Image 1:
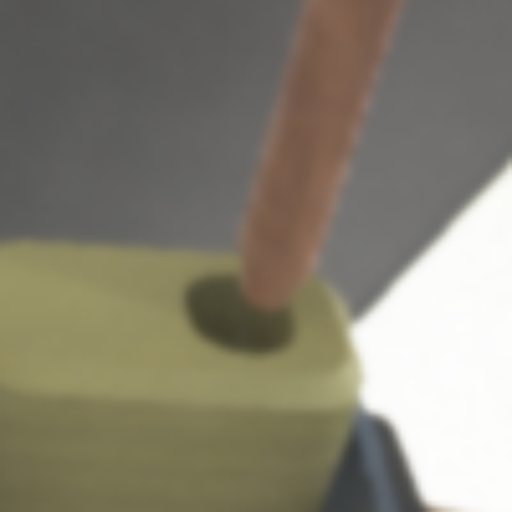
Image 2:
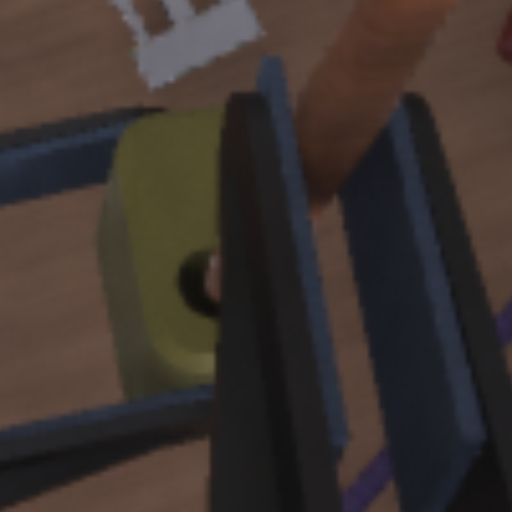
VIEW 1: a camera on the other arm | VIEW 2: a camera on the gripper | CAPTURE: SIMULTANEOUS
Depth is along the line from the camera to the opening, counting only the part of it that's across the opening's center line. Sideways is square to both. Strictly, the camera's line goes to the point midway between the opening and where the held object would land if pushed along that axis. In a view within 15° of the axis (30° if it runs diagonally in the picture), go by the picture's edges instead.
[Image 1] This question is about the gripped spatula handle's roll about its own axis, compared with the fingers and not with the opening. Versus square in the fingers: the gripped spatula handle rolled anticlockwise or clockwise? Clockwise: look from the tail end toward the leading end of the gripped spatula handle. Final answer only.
anticlockwise
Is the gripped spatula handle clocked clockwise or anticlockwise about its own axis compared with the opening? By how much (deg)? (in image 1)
0°
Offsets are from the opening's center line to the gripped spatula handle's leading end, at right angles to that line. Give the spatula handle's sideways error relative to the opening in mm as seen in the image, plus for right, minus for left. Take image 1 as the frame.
+1 mm
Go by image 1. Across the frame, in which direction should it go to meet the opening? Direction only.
left
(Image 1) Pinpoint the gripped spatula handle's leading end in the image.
[263, 292]
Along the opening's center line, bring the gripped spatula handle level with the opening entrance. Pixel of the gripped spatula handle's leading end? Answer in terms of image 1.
[257, 311]
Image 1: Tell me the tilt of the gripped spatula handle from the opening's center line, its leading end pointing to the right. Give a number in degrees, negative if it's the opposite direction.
0
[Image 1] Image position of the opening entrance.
[239, 312]
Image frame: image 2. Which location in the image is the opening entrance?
[224, 281]
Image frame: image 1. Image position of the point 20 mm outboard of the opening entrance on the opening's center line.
[298, 107]
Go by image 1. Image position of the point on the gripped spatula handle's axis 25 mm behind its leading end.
[345, 22]
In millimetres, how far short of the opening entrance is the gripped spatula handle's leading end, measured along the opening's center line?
2 mm
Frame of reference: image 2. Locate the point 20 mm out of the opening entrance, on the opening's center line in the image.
[252, 232]
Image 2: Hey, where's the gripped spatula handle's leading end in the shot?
[232, 289]
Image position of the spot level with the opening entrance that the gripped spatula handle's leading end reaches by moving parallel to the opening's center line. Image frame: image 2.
[229, 293]
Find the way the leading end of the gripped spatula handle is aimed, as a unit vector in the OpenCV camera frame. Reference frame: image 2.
[0.02, 0.39, 0.92]
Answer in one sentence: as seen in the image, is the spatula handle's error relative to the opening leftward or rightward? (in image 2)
Its error is rightward.
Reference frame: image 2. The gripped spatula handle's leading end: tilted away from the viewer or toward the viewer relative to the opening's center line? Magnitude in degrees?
0°
